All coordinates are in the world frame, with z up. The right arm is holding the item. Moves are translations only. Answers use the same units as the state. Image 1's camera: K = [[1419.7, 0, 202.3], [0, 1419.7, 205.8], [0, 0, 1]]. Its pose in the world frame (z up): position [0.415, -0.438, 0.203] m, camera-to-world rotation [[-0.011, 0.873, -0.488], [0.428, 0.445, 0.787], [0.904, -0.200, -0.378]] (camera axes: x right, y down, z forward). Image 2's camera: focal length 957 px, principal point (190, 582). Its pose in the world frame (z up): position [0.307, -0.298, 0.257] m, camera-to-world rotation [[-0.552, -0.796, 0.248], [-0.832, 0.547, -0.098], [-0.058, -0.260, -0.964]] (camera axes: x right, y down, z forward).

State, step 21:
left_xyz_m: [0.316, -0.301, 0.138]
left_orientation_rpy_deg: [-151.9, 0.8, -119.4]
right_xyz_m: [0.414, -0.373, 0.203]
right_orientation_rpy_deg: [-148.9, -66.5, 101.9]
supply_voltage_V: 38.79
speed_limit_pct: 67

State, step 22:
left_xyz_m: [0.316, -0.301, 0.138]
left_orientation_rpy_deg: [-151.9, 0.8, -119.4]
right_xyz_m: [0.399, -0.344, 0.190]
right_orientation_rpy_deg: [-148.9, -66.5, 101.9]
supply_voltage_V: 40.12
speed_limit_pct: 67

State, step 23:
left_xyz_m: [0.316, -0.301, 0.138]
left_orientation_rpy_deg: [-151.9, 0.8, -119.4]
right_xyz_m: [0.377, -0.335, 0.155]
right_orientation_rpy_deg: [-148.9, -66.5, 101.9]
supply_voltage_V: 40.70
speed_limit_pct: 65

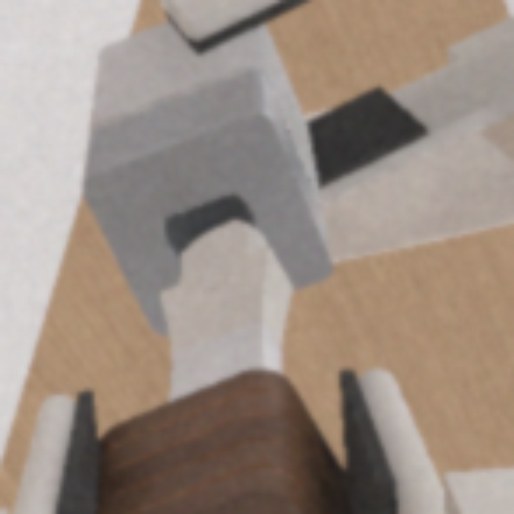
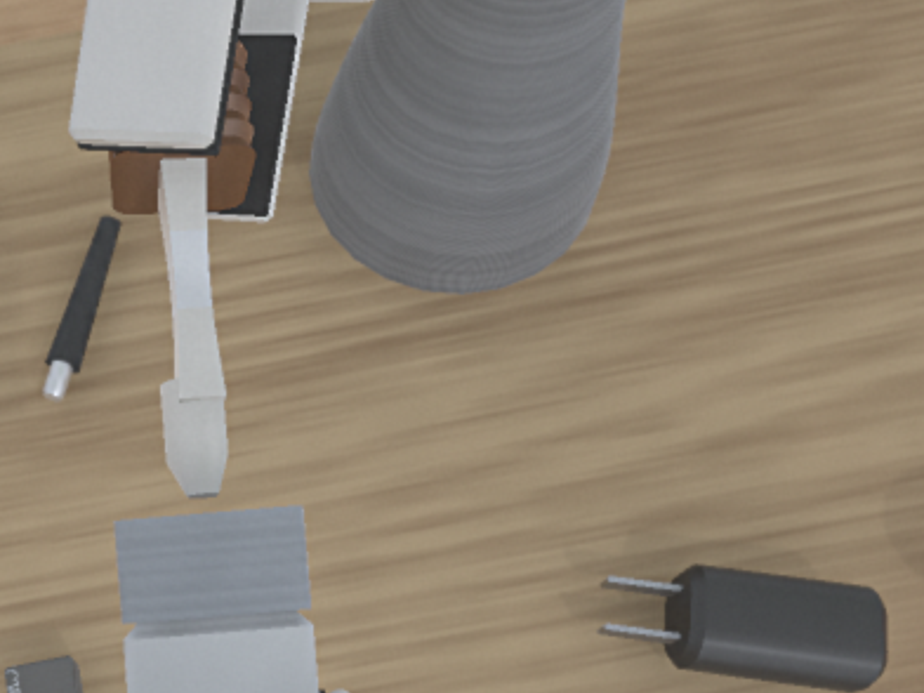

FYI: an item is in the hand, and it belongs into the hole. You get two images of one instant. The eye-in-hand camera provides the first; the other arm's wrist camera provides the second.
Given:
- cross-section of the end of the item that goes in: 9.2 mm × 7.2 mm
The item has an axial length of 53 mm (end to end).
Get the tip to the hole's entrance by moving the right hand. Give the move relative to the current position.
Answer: [-0.002, 0.001, -0.002]
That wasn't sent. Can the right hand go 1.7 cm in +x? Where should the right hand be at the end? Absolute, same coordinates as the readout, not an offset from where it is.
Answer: [0.394, -0.335, 0.155]
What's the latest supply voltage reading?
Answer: 40.70 V
